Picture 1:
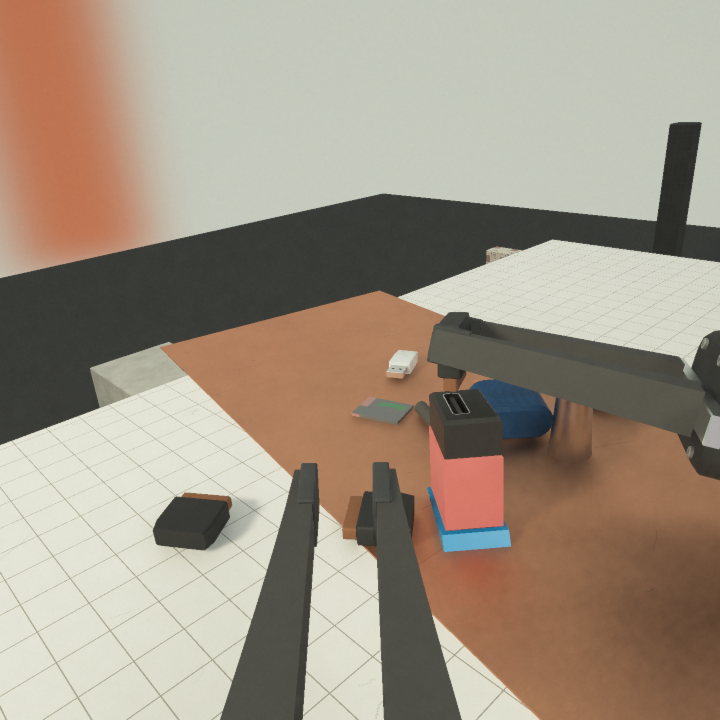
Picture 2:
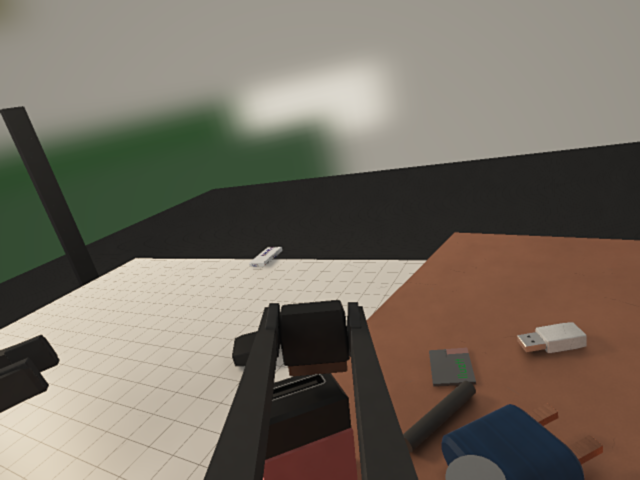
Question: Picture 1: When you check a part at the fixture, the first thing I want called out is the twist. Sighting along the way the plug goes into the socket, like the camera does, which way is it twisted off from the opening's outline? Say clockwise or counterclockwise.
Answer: clockwise

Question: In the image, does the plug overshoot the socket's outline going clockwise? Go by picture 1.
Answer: Yes.

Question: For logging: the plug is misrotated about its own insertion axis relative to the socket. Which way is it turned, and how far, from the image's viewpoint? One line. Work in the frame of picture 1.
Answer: clockwise 22 degrees

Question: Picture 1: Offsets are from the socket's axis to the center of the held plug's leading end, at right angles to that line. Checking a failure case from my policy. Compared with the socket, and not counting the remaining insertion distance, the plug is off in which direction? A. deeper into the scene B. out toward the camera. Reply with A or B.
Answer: A

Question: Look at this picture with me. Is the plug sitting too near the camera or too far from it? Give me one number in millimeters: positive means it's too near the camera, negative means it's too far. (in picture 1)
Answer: -11 mm

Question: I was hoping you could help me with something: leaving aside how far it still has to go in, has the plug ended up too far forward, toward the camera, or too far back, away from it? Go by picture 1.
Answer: back
